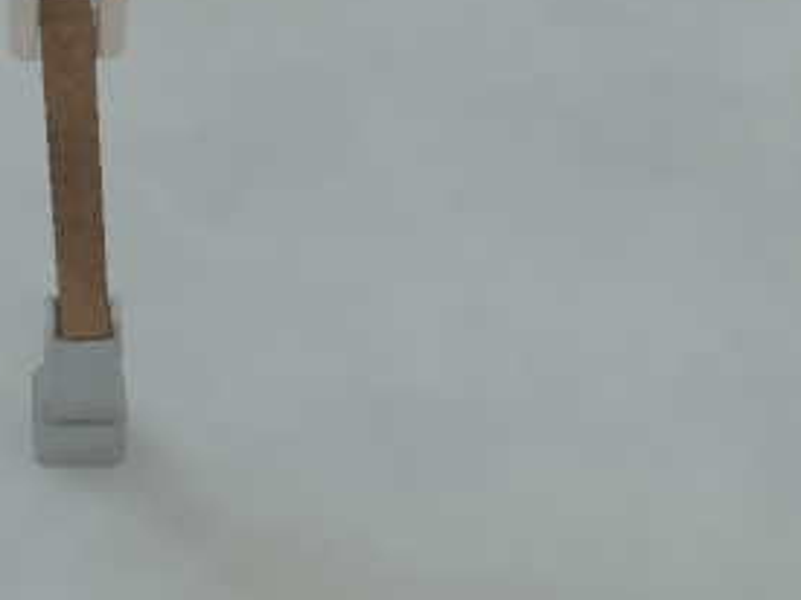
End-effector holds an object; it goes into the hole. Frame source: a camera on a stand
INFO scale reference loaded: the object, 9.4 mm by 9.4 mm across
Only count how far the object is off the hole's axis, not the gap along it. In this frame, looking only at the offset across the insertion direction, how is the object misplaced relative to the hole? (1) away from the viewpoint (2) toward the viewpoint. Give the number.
2
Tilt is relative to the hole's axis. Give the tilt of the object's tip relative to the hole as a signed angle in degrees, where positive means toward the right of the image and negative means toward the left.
+5°
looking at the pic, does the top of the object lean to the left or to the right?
left
